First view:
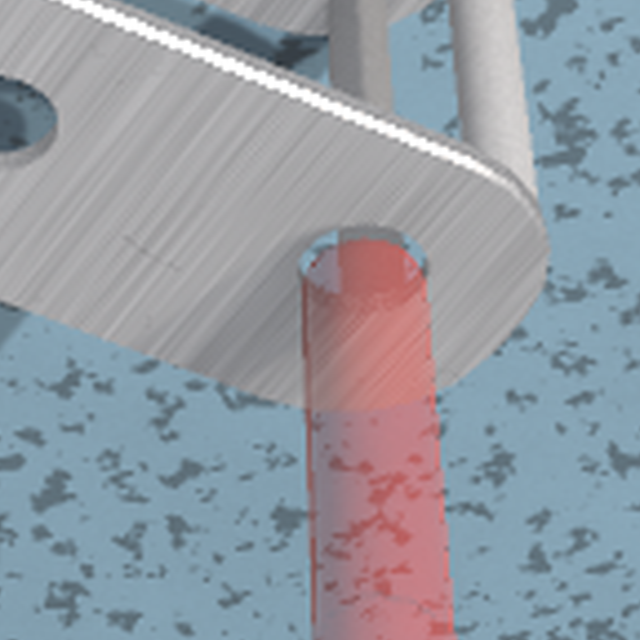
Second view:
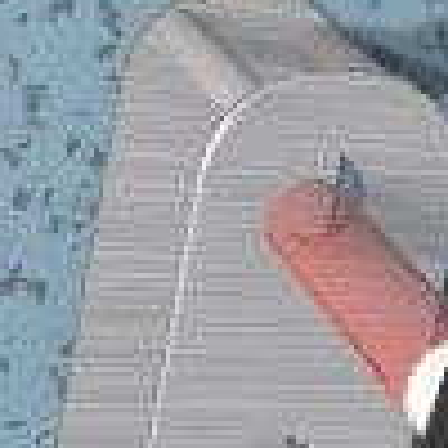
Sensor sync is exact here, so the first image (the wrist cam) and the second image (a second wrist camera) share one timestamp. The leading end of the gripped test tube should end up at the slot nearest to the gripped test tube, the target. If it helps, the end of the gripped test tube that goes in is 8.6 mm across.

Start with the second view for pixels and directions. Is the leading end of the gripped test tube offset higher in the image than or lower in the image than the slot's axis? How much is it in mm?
lower, 1.0 mm

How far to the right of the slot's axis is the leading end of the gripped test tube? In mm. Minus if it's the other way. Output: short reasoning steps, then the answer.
Tip at x=306, y=218, slot at x=320, y=196
Gap along the axis ≈ 2.7 mm
Pushed straight in, it lands at x=298, y=209
Its miss has a component of 23.2 px to the left
Scale that way ≈ 9.89 px/mm
Offset = 23.2 / 9.89 = 2.3 mm
Answer: -2.3
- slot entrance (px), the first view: x=363, y=270
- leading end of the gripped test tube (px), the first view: x=363, y=277
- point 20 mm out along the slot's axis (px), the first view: x=378, y=527
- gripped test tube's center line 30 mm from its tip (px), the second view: x=409, y=335
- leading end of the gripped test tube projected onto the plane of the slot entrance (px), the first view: x=361, y=245

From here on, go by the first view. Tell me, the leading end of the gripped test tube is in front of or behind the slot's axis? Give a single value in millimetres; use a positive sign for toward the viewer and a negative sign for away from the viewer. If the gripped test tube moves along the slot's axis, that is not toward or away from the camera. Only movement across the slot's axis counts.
2.5
